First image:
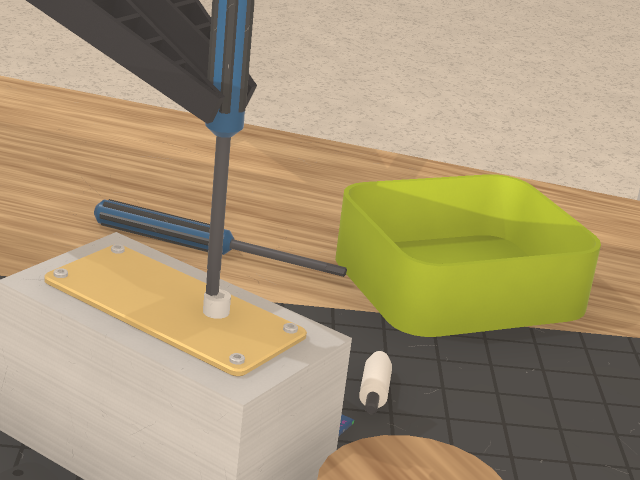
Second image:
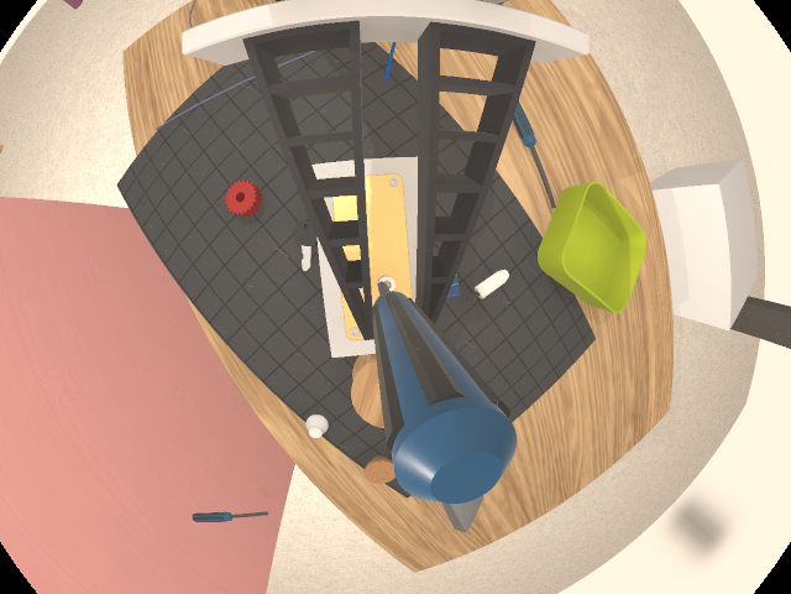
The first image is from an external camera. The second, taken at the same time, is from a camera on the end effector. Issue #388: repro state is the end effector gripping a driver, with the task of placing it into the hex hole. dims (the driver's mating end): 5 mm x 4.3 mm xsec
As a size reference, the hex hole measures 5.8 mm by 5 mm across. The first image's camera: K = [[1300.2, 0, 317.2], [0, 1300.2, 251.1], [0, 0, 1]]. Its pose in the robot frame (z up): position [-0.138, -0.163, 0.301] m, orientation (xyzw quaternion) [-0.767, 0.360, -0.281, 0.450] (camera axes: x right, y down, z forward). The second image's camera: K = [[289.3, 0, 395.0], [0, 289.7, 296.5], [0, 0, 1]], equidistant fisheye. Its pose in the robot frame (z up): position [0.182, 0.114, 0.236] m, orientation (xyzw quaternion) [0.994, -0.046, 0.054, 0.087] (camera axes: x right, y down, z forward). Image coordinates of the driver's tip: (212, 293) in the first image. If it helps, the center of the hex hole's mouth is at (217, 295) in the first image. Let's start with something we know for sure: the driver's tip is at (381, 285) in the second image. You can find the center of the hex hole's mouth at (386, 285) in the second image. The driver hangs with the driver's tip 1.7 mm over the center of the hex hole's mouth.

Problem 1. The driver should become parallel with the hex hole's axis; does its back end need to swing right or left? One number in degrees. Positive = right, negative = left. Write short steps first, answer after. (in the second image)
Leading end at (381, 285)
50 mm back along its center line: (389, 302)
If it were straight, that would be at (390, 302)
The difference has a component of 1.6 px left
At about 2.62 px/mm, that's 1.6 / 2.62 = 0.6 mm
Its back end leans asin(0.6 / 50) = 1° that way, so its leading end points right
=> 1
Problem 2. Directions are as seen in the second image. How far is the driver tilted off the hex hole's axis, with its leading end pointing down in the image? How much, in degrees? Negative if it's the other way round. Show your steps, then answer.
Leading end at (381, 285)
50 mm back along its center line: (389, 302)
If it were straight, that would be at (390, 302)
The difference has a component of 0.1 px down in the image
At about 2.58 px/mm, that's 0.1 / 2.58 = 0.0 mm
Its back end leans asin(0.0 / 50) = 0° that way
=> 0
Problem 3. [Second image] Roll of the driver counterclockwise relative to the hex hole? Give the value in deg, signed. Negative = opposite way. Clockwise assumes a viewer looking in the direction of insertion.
-2
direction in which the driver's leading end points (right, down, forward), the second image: [-0.10, -0.17, 0.98]
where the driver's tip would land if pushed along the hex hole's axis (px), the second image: (381, 284)
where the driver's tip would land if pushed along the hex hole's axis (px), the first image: (211, 297)
